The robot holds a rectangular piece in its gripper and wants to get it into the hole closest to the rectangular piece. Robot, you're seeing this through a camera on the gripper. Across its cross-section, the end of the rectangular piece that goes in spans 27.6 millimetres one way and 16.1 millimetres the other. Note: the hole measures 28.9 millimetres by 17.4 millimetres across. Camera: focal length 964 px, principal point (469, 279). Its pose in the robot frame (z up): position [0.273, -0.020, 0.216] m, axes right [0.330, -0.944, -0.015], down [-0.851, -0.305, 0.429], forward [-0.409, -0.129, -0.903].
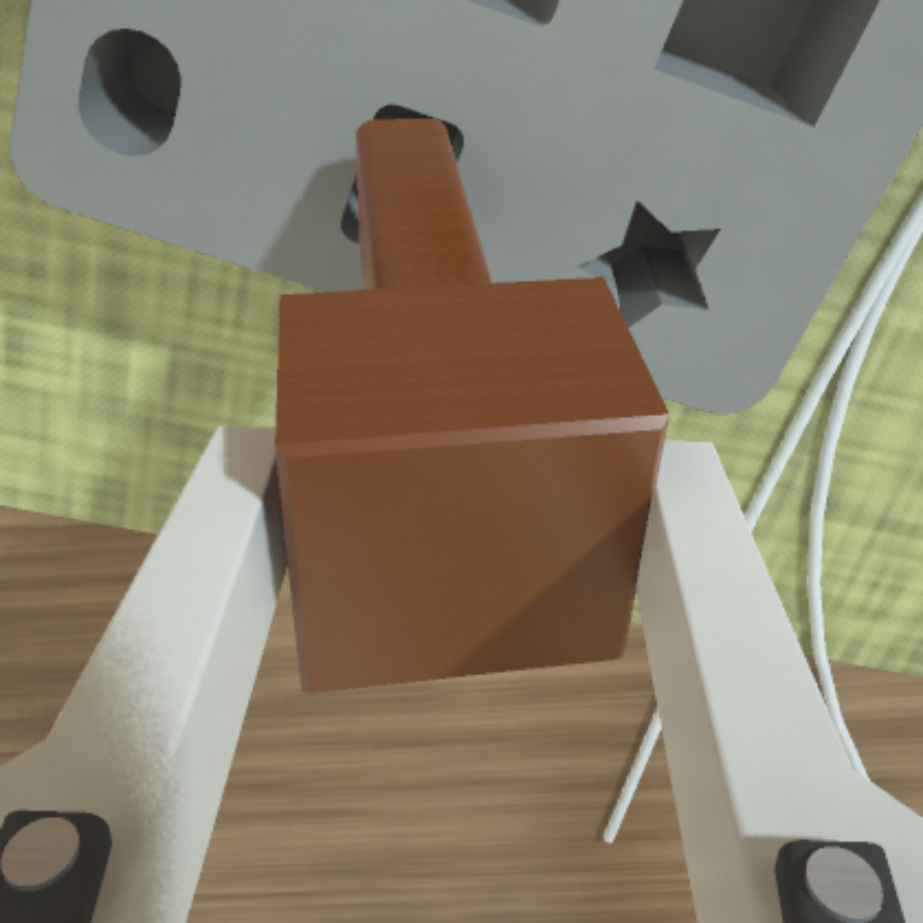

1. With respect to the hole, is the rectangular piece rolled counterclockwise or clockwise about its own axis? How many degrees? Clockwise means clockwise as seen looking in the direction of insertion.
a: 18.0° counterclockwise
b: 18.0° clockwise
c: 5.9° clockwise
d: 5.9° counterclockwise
a
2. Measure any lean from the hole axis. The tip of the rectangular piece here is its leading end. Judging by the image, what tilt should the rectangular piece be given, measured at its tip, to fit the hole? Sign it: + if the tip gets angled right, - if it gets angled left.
10.8°
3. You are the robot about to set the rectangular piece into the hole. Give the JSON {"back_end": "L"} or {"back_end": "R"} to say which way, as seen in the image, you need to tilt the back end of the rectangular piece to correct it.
{"back_end": "L"}
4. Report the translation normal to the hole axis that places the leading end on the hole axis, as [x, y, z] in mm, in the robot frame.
[-1.9, 0.0, 0.0]
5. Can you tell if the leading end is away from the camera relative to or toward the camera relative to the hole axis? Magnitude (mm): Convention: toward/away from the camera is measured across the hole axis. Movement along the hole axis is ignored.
Toward, 1.9 mm
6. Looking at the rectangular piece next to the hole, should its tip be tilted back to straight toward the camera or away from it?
Its tip should be tilted back away from the camera.
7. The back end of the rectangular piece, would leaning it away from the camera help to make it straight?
No
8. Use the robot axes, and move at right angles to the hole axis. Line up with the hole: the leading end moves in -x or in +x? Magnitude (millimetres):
-x, 1.9 mm
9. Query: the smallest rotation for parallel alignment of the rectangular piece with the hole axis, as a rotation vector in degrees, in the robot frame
[-11, 4, 0]
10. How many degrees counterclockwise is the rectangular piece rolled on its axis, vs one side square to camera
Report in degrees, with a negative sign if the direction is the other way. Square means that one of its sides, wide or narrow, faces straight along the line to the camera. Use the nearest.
-8.9
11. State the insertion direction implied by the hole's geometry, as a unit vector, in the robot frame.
[0.00, 0.00, -1.00]
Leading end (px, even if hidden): (401, 186)
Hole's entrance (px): (401, 184)
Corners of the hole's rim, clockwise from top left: (379, 98), (469, 129), (421, 264), (336, 236)
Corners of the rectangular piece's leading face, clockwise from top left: (361, 123), (440, 120), (438, 244), (365, 248)
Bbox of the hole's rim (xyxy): [336, 98, 469, 264]
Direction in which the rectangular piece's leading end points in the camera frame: [-0.14, -0.54, 0.83]
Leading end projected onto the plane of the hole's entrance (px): (404, 175)
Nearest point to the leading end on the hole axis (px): (398, 196)
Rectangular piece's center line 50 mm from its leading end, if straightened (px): (372, 312)
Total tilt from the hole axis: 12.1°
